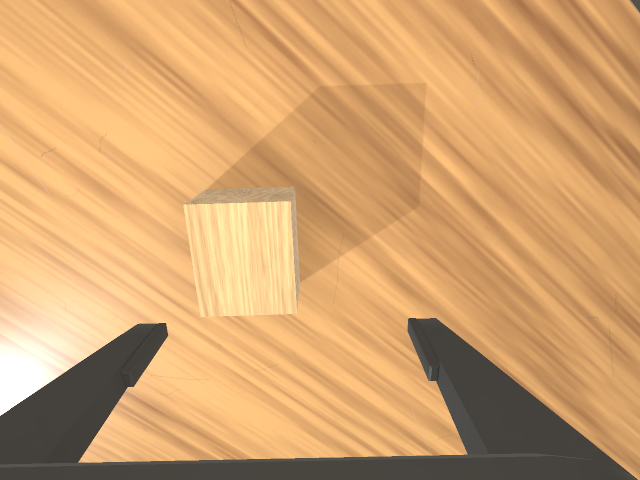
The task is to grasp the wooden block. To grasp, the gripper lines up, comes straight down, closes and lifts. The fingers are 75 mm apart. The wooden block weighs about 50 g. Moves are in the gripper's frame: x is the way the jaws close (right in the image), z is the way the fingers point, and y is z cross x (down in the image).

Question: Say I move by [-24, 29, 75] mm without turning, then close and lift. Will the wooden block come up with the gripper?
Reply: No.

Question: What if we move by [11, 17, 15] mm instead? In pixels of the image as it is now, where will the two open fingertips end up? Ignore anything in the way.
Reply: [221, 346] and [425, 342]

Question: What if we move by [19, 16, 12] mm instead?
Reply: [241, 348] and [450, 344]

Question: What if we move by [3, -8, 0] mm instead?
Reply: [173, 307] and [417, 302]

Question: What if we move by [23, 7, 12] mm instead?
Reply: [249, 326] and [463, 322]
